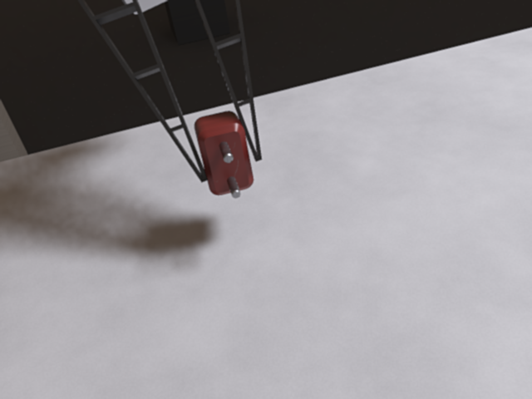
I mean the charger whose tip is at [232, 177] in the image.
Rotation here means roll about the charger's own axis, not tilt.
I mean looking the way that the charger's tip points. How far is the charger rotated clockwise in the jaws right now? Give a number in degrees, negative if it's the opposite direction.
-8
